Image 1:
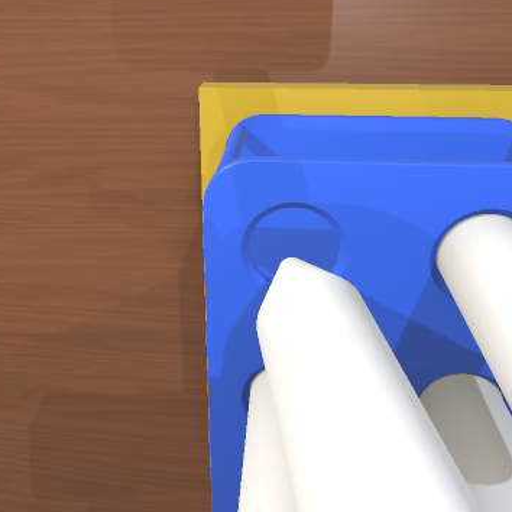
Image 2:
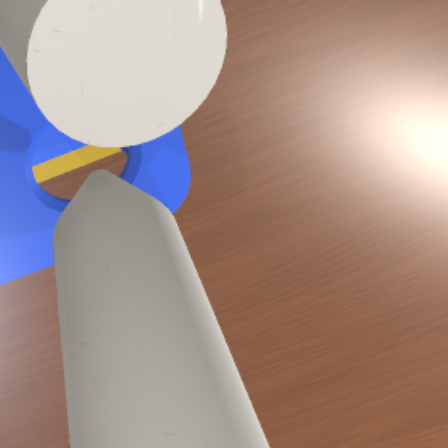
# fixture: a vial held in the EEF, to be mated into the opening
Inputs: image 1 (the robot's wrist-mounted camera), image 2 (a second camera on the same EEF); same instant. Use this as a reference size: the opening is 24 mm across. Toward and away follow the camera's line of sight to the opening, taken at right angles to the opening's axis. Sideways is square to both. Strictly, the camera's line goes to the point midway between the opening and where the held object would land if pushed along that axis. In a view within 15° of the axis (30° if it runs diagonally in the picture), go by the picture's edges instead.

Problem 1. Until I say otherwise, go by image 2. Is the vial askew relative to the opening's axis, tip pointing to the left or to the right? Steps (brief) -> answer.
Tip at x=100, y=181
50 mm back along its center line: x=146, y=371
If it were straight, that would be at x=222, y=361
The difference has a component of 68.8 px to the left
At about 7.14 px/mm, that's 68.8 / 7.14 = 9.6 mm
Its rear end leans asin(9.6 / 50) = 11° that way, so its tip points to the right
So: right
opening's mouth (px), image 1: x=294, y=252
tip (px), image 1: x=290, y=267
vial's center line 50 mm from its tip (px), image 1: x=356, y=437
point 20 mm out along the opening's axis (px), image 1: x=294, y=294
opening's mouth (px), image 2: x=83, y=162
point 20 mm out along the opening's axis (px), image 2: x=115, y=209
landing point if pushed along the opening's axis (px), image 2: x=87, y=162
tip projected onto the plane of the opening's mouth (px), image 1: x=290, y=250
